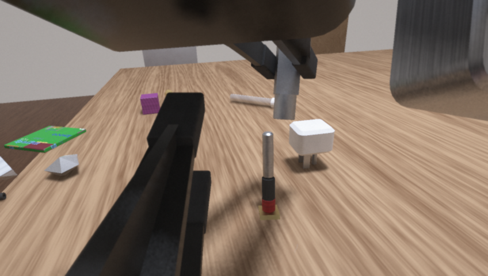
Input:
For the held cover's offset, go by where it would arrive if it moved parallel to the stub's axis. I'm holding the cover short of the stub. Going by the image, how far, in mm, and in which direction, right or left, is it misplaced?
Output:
11 mm, right
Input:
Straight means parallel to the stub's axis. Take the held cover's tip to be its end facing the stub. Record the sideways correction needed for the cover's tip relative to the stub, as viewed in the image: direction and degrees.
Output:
Right, 4°
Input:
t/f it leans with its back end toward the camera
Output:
false
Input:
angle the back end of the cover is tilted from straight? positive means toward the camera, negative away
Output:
-9°
